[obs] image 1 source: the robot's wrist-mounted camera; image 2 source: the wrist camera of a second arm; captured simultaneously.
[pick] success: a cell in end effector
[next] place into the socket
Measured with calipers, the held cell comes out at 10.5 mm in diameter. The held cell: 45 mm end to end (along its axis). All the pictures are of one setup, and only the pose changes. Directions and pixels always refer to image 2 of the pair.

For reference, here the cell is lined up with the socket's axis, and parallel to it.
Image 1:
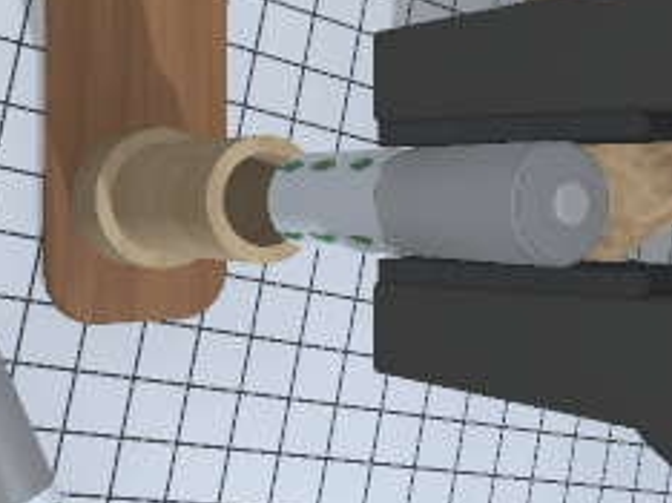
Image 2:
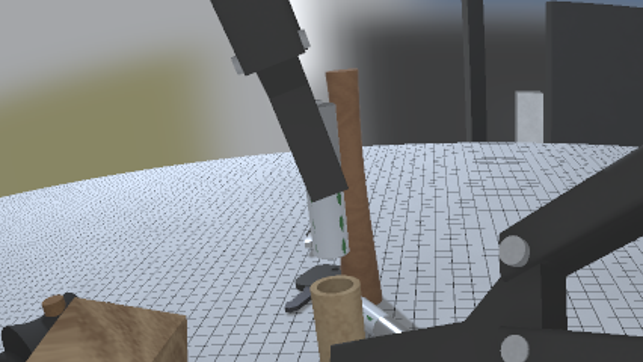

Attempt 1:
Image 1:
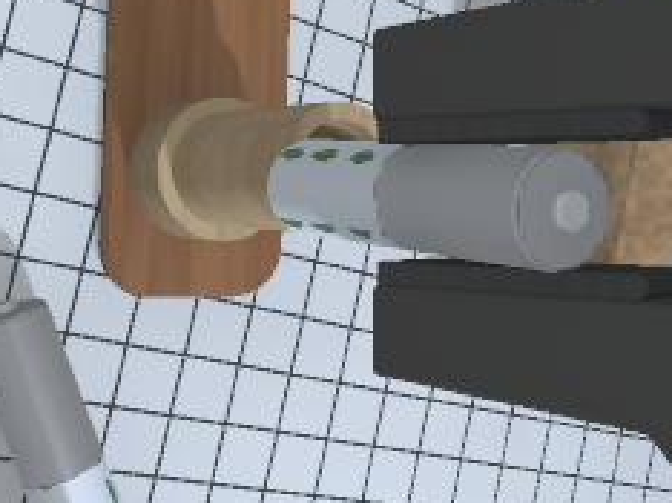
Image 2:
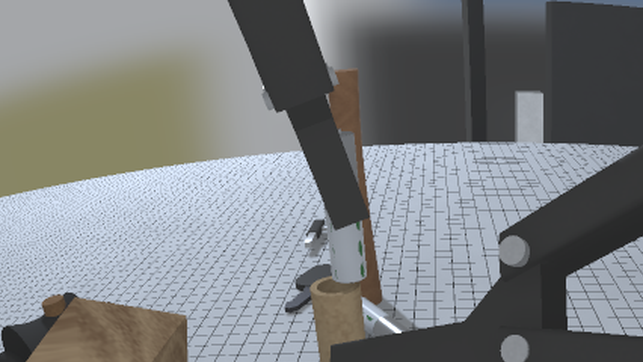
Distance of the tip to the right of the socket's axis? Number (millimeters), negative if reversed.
4.6
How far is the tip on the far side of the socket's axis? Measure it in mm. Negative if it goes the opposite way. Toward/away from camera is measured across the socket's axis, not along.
2.5
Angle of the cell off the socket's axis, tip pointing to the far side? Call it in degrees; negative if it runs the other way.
-2
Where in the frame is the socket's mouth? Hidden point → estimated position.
[335, 285]
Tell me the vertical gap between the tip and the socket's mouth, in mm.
1.1 mm

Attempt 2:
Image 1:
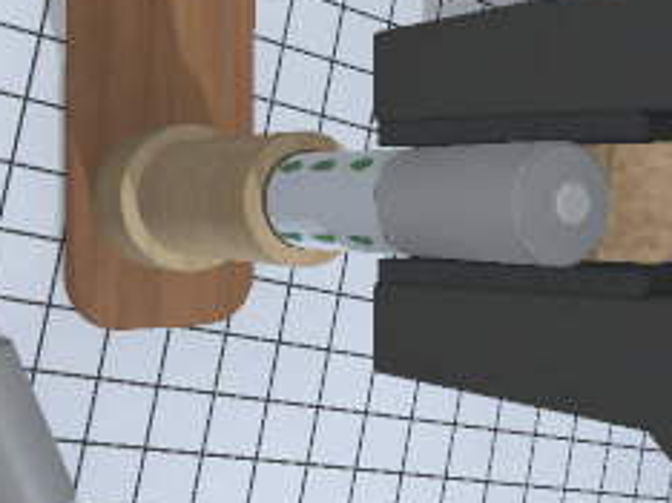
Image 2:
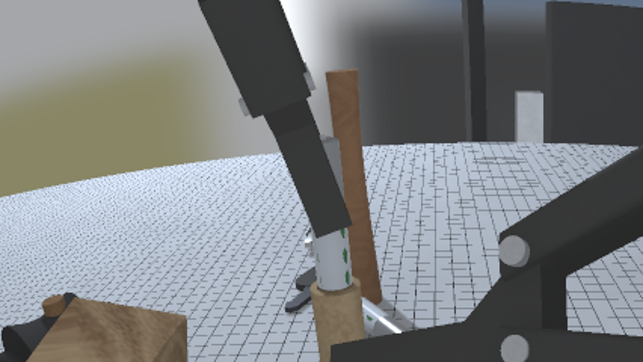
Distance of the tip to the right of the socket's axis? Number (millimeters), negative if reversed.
0.1
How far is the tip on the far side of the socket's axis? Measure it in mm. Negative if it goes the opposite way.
0.2
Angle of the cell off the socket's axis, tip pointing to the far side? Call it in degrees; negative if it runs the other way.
0
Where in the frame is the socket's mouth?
[335, 285]
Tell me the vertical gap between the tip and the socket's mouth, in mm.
0.4 mm

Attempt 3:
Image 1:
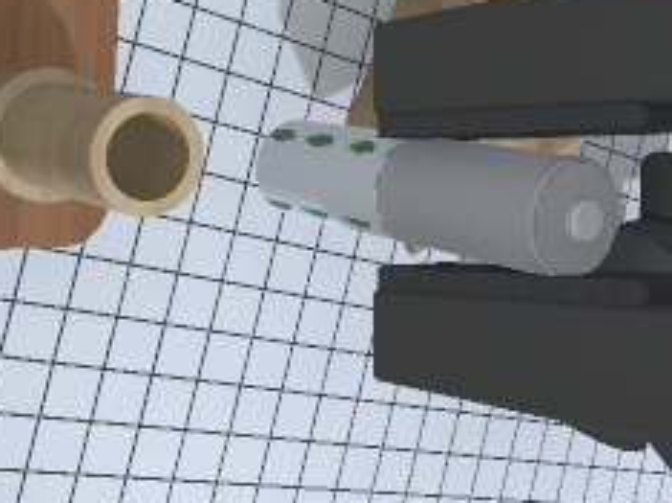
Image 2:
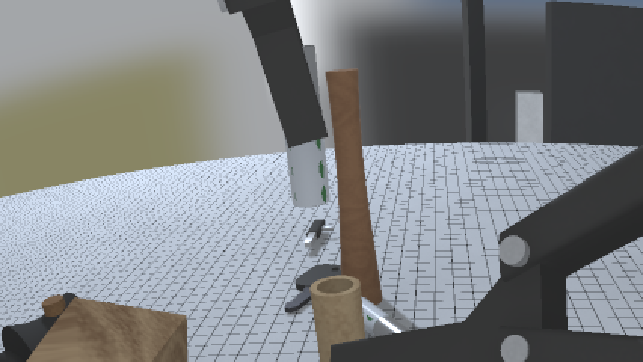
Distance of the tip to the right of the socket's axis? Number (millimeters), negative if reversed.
-4.0
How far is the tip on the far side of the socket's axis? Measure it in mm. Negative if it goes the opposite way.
-1.7
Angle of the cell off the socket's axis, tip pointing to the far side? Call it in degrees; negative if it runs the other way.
0
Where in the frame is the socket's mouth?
[335, 285]
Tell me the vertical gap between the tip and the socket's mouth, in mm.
27.2 mm
